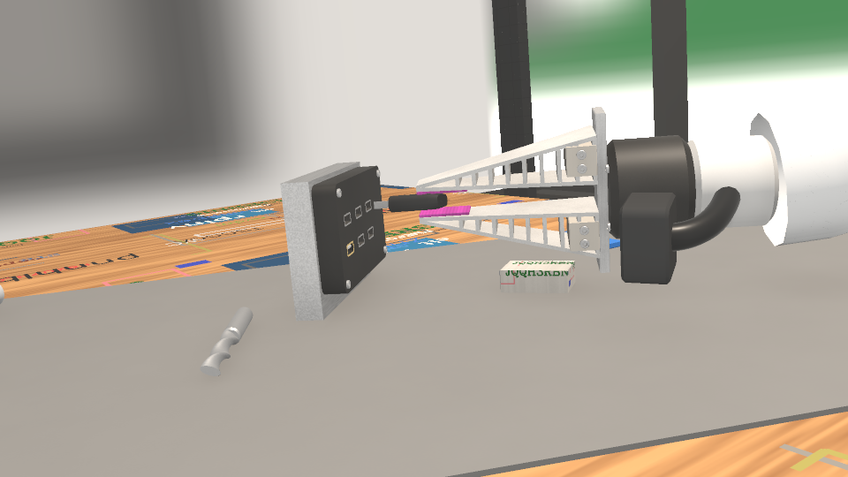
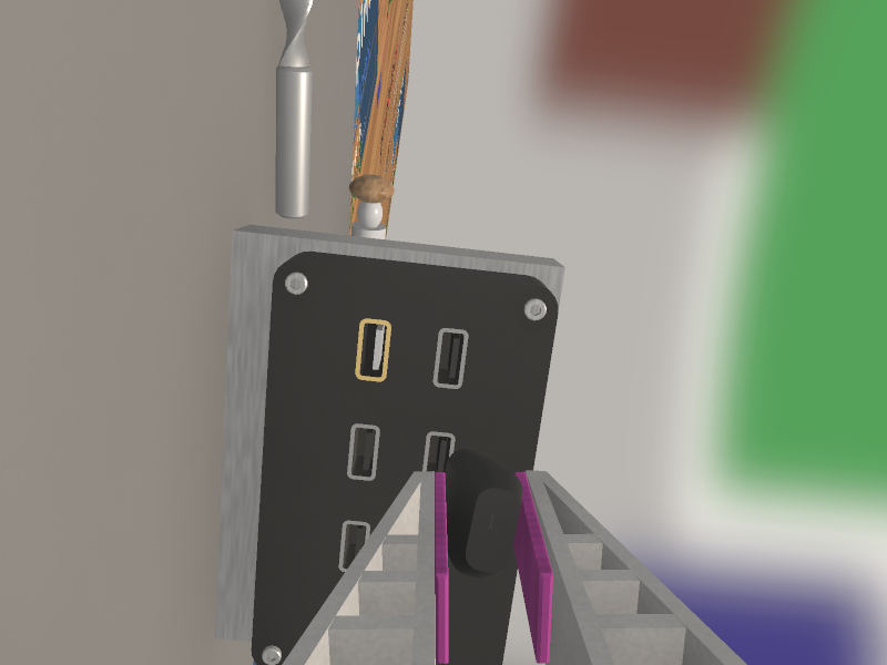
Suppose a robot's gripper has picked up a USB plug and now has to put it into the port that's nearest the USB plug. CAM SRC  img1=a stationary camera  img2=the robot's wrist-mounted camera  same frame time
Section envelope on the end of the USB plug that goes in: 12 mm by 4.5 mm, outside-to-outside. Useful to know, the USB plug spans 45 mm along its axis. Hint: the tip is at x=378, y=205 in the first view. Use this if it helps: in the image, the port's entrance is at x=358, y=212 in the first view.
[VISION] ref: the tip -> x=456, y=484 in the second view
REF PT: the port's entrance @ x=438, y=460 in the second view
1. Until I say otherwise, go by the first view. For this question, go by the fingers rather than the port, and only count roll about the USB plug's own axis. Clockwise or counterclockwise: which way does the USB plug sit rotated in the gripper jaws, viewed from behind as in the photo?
Clockwise
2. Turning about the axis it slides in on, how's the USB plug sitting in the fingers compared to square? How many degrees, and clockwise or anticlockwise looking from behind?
13 degrees clockwise
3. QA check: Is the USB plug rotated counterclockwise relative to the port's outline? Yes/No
No
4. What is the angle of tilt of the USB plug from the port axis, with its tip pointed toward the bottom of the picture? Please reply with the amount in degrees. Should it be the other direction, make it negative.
1
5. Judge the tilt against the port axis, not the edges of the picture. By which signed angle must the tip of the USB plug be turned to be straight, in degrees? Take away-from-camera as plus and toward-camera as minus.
-18°
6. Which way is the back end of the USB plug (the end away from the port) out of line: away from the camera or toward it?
Toward it
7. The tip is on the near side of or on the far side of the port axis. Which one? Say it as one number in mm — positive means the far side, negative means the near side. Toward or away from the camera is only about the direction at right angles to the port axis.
-1
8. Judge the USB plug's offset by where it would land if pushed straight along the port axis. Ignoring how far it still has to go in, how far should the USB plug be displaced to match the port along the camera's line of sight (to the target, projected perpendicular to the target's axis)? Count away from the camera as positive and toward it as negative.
+1 mm
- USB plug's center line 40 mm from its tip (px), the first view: x=435, y=200
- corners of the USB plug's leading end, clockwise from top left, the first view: x=373, y=201, x=383, y=201, x=384, y=208, x=373, y=209
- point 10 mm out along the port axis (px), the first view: x=373, y=211
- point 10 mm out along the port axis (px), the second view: x=438, y=478
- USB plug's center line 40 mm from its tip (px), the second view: x=487, y=523
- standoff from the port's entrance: 14 mm
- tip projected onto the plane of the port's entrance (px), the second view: x=454, y=459
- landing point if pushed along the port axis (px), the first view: x=357, y=206
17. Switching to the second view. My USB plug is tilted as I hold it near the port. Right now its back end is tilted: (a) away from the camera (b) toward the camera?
b
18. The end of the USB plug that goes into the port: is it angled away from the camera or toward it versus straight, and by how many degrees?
Away from the camera, 17°
